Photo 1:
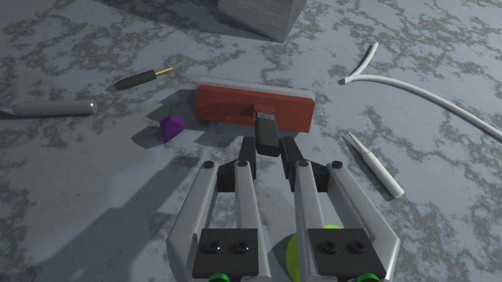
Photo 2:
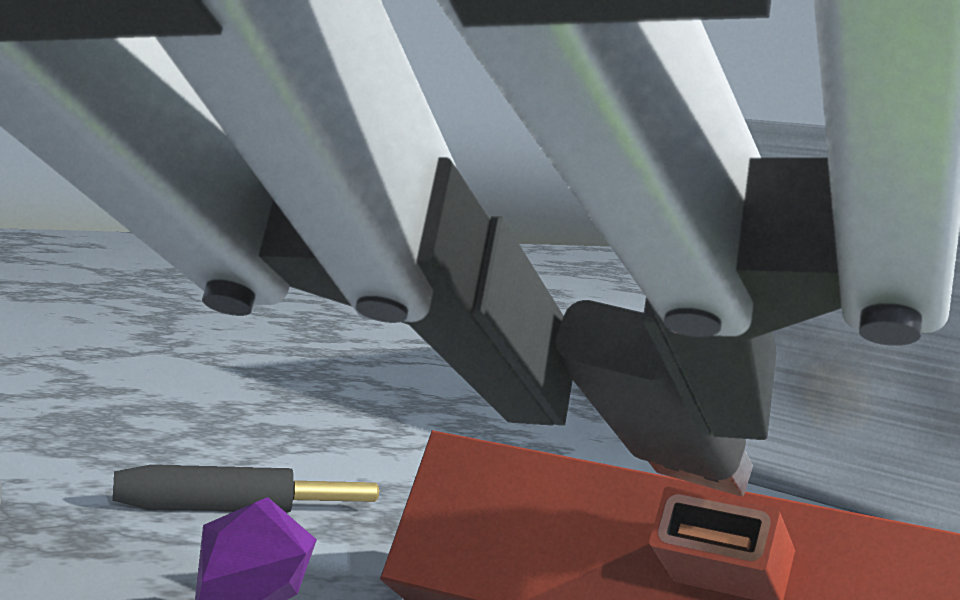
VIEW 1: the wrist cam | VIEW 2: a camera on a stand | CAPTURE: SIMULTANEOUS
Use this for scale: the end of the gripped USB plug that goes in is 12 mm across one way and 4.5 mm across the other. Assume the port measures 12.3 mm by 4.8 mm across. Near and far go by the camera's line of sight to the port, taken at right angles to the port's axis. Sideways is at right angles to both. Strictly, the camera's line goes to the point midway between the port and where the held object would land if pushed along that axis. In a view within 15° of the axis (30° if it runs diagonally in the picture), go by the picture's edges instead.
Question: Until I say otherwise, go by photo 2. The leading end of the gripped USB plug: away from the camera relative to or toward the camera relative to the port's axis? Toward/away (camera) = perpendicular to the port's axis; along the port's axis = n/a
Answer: away
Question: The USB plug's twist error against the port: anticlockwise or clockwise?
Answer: The twist error is clockwise.
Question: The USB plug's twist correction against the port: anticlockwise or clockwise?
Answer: The twist correction is anticlockwise.
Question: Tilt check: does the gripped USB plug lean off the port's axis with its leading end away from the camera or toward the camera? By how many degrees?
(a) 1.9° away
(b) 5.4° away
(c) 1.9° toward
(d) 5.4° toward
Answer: b
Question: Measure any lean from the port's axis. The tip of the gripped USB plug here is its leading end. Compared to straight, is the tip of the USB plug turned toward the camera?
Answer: No
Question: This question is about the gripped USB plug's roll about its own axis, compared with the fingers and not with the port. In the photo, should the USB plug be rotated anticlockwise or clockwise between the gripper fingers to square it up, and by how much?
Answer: It should be rotated 11.1° anticlockwise between the fingers.
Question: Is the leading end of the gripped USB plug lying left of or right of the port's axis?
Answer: right
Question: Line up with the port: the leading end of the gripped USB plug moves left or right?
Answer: left
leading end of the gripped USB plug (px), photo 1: (265, 116)
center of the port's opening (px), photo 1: (263, 116)
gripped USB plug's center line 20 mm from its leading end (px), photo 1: (266, 128)
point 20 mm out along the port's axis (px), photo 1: (264, 124)
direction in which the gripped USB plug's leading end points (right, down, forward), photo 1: [0.00, -0.46, 0.89]
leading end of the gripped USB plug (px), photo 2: (704, 468)
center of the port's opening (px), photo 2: (713, 527)
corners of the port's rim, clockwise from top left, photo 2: (674, 501), (762, 519), (754, 553), (665, 534)
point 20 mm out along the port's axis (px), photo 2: (685, 473)
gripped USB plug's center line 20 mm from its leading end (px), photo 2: (673, 422)
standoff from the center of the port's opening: 13 mm
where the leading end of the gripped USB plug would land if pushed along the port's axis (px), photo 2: (720, 502)
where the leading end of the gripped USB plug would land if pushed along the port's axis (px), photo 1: (264, 111)
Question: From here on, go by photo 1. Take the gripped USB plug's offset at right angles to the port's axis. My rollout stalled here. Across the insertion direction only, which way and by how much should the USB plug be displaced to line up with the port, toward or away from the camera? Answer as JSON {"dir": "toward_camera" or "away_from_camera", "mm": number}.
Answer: {"dir": "away_from_camera", "mm": 3}
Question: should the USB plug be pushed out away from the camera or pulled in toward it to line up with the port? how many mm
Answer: pushed out away from the camera, 3 mm
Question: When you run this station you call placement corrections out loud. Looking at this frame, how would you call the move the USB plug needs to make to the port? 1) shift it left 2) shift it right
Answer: 1
